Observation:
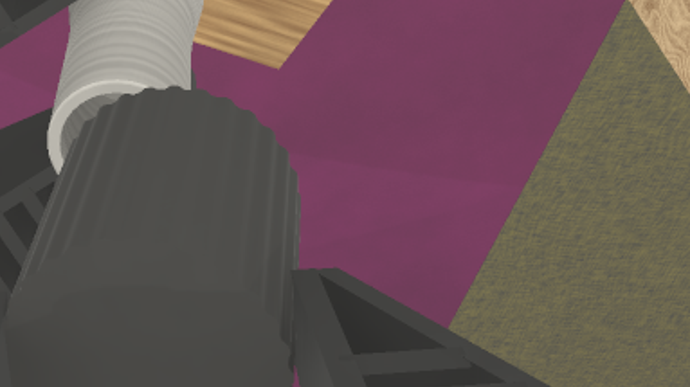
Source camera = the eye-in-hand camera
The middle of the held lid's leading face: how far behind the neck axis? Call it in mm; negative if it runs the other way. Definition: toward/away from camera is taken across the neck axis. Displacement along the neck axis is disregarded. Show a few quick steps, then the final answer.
Leading end at (179, 192), neck at (118, 146)
Gap along the axis ≈ 10.5 mm
Pushed straight on, it lands at (180, 125)
Its miss has a component of 25.5 px toward the viewer
Scale that way ≈ 10.26 px/mm
Offset = 25.5 / 10.26 = 2.5 mm
So: -2.5
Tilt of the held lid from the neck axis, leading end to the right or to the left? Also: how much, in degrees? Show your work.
Leading end at (179, 192)
10 mm back along its center line: (163, 271)
If it were straight, that would be at (178, 271)
The difference has a component of 15.4 px to the left
At about 14.45 px/mm, that's 15.4 / 14.45 = 1.1 mm
Its rear end leans asin(1.1 / 10) = 6° that way, so its leading end points to the right
So: 6 degrees right
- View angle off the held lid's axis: 33 degrees
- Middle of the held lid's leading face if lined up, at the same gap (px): (111, 214)
